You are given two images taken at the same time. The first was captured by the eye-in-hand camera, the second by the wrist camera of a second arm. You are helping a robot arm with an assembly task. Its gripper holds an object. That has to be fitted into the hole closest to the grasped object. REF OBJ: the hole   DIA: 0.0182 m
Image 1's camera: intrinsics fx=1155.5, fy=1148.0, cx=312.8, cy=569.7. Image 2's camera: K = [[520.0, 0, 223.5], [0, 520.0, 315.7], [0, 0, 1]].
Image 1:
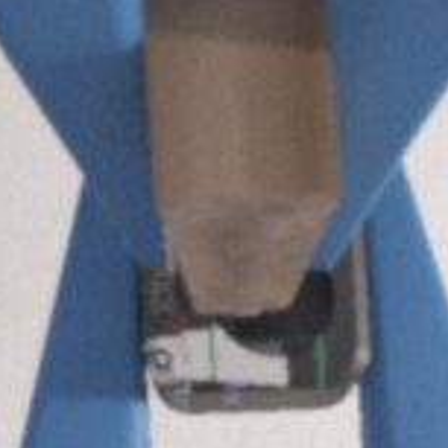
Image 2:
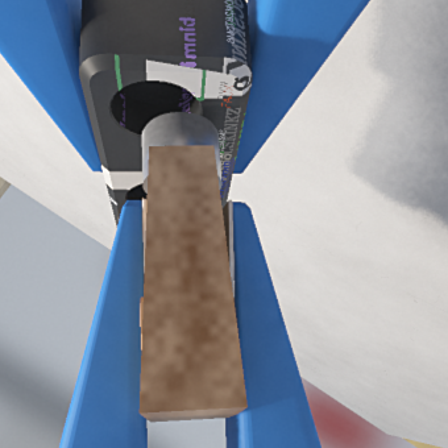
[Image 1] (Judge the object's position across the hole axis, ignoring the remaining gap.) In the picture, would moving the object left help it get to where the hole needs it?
No
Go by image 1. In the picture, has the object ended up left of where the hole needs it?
Yes
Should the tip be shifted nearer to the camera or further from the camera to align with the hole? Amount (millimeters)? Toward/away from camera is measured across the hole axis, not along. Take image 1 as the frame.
4 mm nearer
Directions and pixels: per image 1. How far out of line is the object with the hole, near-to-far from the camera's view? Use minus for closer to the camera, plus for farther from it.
+4 mm
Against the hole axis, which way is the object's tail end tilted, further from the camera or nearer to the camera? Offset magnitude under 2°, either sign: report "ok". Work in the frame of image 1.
ok
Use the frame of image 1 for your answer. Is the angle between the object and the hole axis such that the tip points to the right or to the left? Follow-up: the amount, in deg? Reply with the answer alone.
1° right
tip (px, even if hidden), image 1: (237, 261)
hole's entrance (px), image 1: (272, 295)
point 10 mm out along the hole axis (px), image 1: (275, 274)
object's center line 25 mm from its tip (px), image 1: (237, 193)
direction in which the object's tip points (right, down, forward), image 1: [-0.07, 0.07, 1.00]
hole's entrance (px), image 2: (156, 112)
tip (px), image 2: (180, 134)
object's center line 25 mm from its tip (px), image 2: (185, 245)
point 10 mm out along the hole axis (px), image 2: (156, 156)
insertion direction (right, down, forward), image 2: [-0.04, -0.96, 0.26]
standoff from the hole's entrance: 2 mm
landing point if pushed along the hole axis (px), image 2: (180, 126)
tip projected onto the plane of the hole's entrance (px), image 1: (236, 266)
